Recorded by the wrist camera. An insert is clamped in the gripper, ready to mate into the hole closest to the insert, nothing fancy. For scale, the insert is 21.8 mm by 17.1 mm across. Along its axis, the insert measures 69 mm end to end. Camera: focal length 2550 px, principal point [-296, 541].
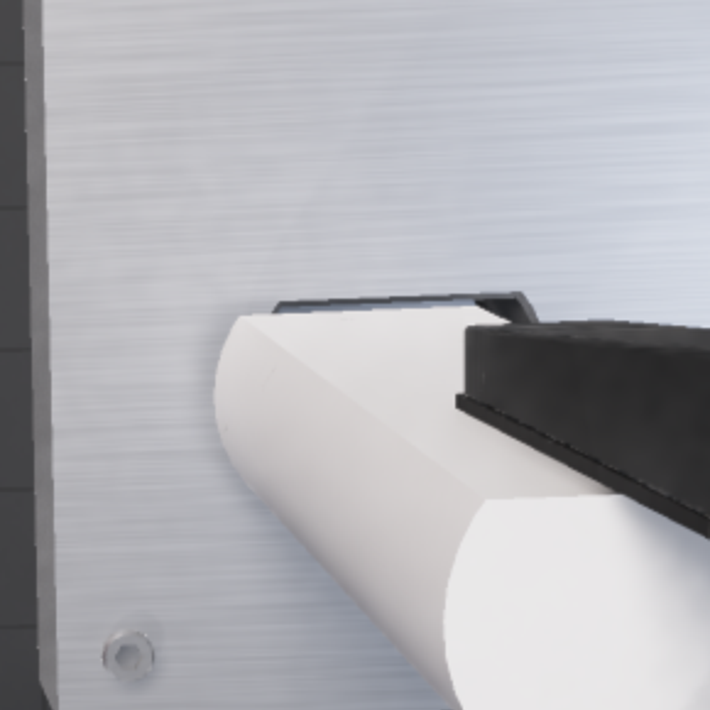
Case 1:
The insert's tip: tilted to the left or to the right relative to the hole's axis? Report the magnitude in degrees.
0.7° left
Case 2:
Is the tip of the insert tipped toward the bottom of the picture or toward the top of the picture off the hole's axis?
Up
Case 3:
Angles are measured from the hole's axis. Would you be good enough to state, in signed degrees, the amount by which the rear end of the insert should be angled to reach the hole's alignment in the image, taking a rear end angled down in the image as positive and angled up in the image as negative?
-4.1°
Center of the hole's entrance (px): [400, 386]
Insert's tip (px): [357, 391]
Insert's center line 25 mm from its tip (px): [439, 451]
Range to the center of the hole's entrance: 20.6 cm
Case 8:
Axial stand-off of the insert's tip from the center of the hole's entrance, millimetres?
Hard to tell from nearly end-on: about 0 to 14 mm. A side view would help.
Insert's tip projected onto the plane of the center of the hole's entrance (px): [349, 388]
